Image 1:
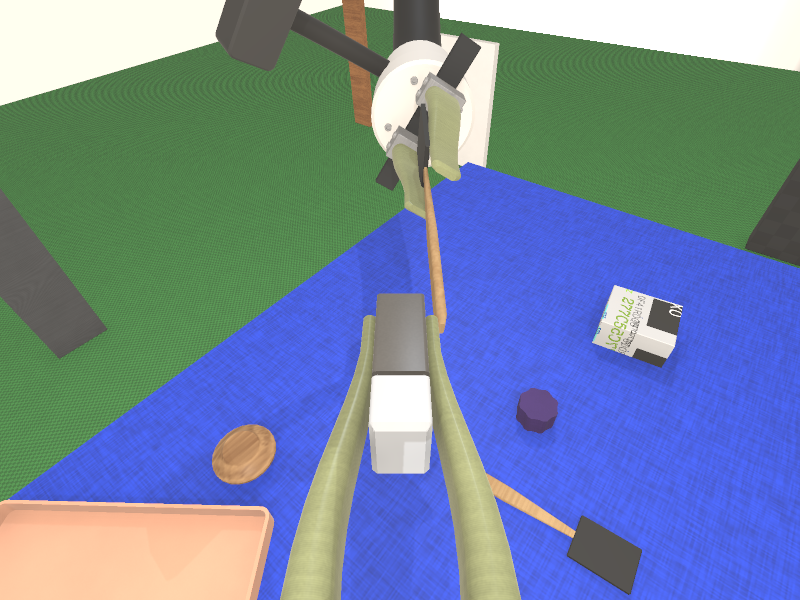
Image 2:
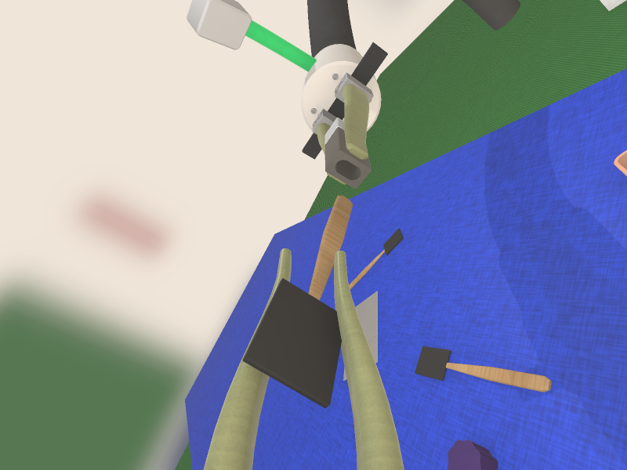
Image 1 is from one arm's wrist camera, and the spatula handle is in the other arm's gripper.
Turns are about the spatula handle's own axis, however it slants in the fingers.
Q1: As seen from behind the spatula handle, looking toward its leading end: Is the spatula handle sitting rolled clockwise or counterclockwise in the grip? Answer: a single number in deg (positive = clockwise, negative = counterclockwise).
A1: 29
